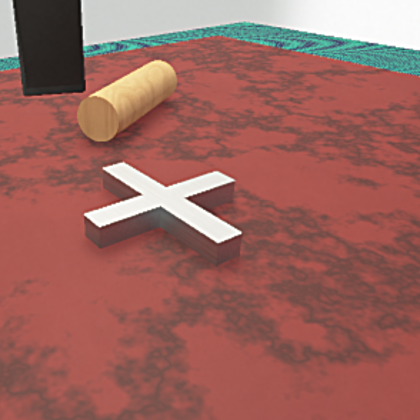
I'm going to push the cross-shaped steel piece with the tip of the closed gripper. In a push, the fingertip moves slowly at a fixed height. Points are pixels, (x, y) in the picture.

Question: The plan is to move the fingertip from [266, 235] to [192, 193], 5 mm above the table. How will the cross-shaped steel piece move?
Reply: It slides, and turns counterclockwise by about 25° (seen from above).
